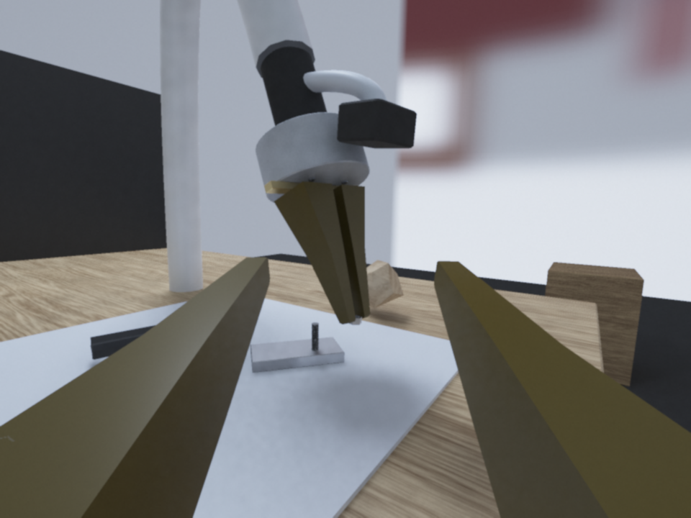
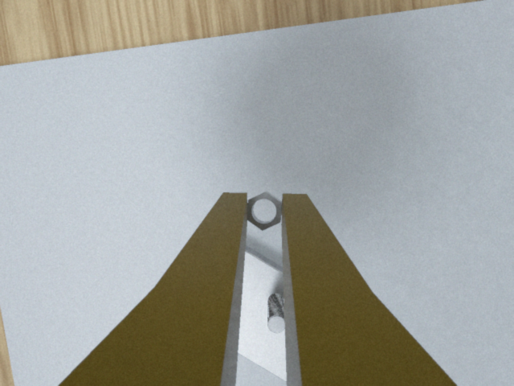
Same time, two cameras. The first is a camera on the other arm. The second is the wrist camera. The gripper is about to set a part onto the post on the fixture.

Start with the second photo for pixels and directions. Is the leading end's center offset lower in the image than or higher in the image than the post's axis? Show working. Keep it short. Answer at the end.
Leading end at x=265, y=209, post at x=276, y=324
Gap along the axis ≈ 8.1 mm
Pushed straight on, it lands at x=265, y=206
Its miss has a component of 118.4 px toward the top of the picture
Scale that way ≈ 3.11 px/mm
Offset = 118.4 / 3.11 = 38.1 mm
Final answer: Higher
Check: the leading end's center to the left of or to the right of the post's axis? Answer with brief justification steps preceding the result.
Leading end at x=265, y=209, post at x=276, y=324
Gap along the axis ≈ 8.1 mm
Pushed straight on, it lands at x=265, y=206
Its miss has a component of 11.5 px to the left
Scale that way ≈ 3.16 px/mm
Offset = 11.5 / 3.16 = 3.6 mm
Final answer: Left
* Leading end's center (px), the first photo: x=354, y=323
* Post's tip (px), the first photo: x=315, y=323
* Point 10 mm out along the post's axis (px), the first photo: x=315, y=311
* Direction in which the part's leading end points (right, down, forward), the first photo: [-0.09, 0.99, 0.11]
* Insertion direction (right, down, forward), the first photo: [-0.02, 0.99, 0.14]
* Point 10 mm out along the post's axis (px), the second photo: x=277, y=338
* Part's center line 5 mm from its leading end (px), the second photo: x=263, y=211
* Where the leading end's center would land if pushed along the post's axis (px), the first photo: x=354, y=333
